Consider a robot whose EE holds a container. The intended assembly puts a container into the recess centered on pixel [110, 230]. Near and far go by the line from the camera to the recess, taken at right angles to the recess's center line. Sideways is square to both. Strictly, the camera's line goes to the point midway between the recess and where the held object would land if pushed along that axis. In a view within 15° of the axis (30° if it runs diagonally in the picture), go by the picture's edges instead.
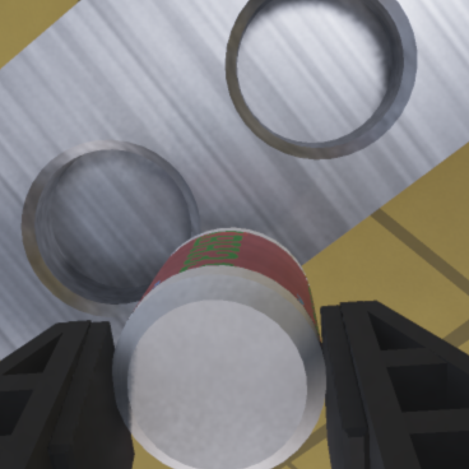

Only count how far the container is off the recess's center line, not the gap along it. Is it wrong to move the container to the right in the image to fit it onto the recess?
Yes

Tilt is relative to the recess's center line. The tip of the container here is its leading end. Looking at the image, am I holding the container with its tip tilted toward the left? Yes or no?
No

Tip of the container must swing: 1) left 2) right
1
